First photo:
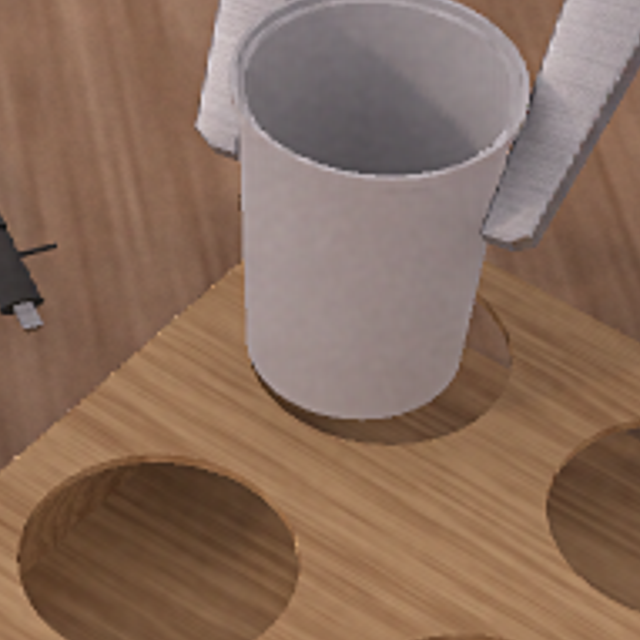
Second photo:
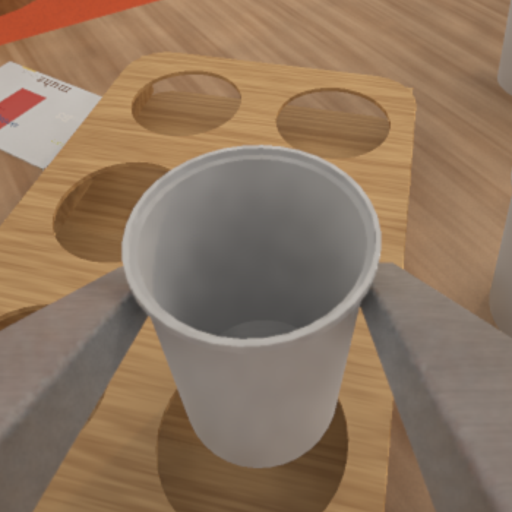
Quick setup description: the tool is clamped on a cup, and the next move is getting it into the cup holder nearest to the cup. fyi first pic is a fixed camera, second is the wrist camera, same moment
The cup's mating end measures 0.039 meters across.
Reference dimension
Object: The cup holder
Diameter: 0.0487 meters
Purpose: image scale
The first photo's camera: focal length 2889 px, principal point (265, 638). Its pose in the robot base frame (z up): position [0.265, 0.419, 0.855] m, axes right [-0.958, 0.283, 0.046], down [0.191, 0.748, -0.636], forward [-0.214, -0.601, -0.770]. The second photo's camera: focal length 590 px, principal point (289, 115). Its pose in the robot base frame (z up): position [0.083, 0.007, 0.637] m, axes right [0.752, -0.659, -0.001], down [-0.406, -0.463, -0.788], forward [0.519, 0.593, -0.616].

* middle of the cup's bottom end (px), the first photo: (354, 341)
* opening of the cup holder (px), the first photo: (380, 348)
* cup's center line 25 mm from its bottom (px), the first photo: (364, 238)
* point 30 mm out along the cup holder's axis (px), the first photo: (393, 227)
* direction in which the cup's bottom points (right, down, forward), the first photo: [-0.05, 0.64, 0.77]
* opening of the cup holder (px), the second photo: (252, 434)
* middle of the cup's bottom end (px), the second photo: (261, 385)
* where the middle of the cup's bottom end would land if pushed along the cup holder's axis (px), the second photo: (262, 401)
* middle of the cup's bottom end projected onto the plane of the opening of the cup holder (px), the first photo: (351, 373)

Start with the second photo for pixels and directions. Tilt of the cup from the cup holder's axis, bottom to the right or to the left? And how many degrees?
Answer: 0°

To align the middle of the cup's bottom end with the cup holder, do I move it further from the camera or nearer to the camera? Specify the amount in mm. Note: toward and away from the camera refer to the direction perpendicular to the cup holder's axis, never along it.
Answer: 8 mm nearer

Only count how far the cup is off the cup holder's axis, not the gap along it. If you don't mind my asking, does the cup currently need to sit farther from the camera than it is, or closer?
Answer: closer

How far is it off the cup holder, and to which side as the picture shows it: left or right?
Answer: 3 mm to the right

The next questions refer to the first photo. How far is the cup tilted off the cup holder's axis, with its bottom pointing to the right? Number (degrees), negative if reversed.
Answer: 0

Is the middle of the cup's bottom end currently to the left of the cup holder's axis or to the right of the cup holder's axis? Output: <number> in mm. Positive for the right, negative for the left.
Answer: -5
